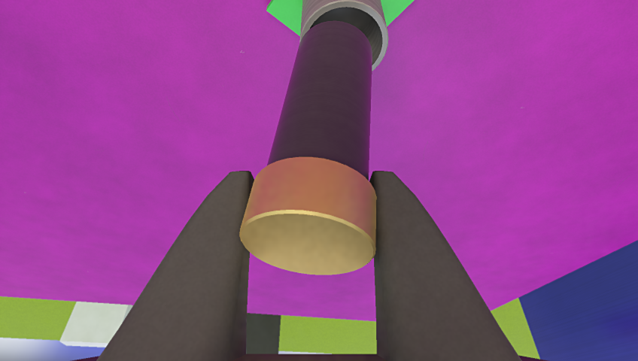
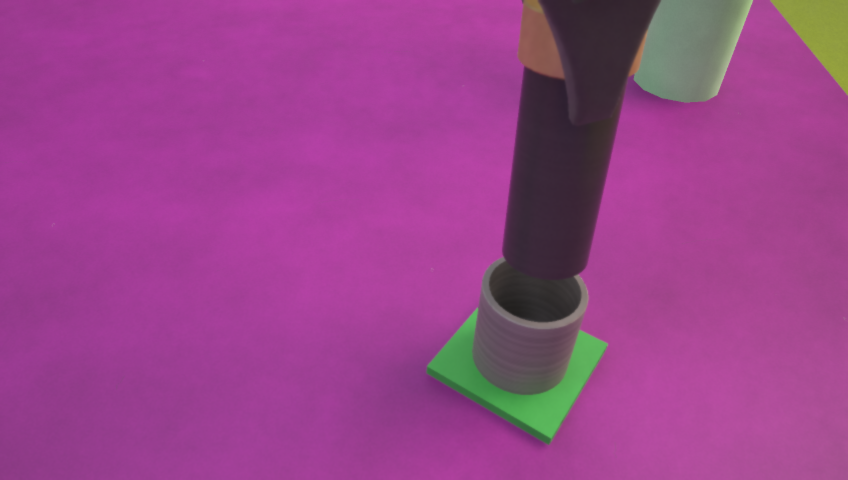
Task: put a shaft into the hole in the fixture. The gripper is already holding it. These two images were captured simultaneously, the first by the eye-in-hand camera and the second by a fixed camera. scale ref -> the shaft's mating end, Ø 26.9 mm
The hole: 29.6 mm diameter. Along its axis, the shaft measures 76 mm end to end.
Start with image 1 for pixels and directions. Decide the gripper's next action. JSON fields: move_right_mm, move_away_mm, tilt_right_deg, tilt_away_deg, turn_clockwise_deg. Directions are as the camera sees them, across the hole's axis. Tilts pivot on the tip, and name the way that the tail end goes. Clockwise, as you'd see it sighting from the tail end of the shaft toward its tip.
{"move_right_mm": 3.6, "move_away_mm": 2.6, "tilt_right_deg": 6, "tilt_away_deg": 0, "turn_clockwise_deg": 0}
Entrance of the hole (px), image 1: (343, 45)
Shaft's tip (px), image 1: (334, 57)
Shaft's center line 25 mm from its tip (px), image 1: (328, 102)
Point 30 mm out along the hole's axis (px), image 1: (347, 95)
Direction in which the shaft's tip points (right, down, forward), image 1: [0.11, -0.79, 0.60]
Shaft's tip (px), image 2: (544, 253)
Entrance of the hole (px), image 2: (535, 287)
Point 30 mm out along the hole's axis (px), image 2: (551, 214)
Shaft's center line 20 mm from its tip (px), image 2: (553, 198)
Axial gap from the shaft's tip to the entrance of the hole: 11 mm
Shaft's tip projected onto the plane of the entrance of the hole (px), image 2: (538, 278)
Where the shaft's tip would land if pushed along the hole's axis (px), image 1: (334, 40)

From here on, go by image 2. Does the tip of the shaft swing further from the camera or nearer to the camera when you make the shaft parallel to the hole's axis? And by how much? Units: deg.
6° further

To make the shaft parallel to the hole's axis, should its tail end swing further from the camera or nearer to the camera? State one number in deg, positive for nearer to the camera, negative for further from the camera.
+6

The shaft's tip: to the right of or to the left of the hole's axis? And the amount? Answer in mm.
1 mm right

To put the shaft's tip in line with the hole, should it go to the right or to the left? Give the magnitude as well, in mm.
1 mm left
